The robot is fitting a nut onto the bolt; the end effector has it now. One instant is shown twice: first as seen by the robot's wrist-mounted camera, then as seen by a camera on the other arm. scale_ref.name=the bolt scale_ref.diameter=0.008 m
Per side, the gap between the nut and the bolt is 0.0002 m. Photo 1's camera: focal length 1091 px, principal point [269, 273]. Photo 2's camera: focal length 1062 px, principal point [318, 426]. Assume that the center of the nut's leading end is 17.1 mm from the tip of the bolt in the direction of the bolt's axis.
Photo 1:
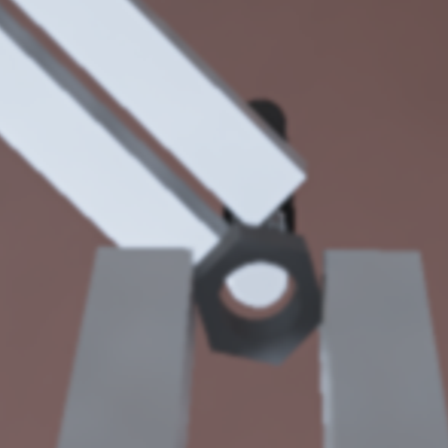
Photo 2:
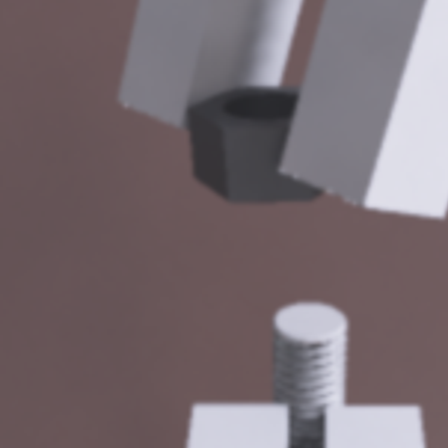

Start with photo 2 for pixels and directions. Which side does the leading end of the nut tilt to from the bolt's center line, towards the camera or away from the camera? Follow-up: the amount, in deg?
2° towards
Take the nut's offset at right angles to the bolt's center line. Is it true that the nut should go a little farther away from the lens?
Yes
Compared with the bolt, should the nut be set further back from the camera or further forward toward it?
Further back
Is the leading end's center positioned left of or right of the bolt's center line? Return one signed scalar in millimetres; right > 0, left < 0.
-4
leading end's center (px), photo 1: [256, 282]
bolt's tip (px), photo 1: [257, 277]
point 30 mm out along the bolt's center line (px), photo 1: [256, 370]
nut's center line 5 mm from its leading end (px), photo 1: [258, 297]
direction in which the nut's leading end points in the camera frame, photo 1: [-0.06, -0.30, 0.95]
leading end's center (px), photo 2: [273, 178]
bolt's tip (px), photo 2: [309, 320]
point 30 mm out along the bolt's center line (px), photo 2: [312, 26]
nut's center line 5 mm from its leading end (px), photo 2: [270, 125]
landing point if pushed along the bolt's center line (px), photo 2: [274, 337]
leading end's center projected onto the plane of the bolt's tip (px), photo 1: [257, 239]
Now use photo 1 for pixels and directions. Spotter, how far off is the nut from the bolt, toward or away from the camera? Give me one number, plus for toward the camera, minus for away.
+5 mm
